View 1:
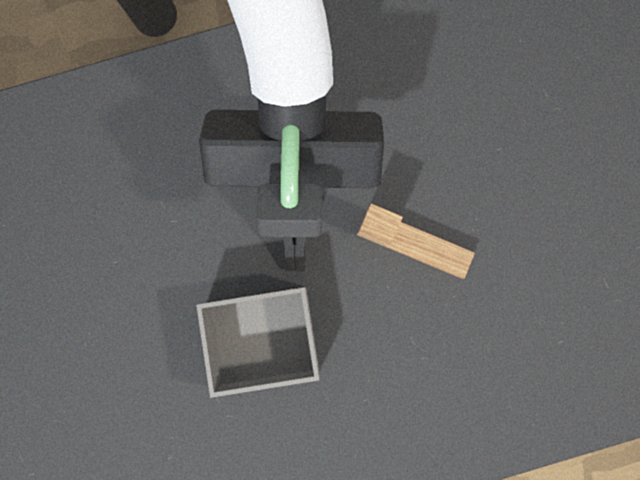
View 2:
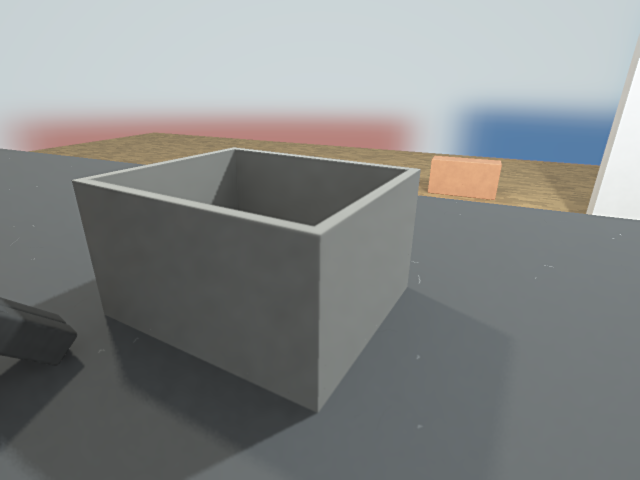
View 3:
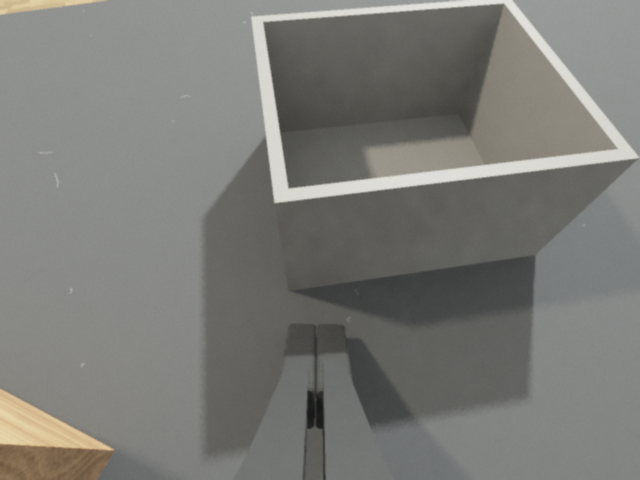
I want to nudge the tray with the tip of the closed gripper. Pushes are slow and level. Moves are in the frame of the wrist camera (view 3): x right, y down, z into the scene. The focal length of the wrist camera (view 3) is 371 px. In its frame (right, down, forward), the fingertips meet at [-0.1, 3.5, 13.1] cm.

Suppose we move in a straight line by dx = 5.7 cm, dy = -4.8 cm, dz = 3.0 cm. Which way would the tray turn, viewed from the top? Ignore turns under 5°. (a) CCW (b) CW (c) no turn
a

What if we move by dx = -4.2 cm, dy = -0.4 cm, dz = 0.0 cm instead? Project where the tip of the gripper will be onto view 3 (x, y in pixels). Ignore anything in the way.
[196, 327]

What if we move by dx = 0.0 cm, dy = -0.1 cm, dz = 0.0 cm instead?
[316, 337]
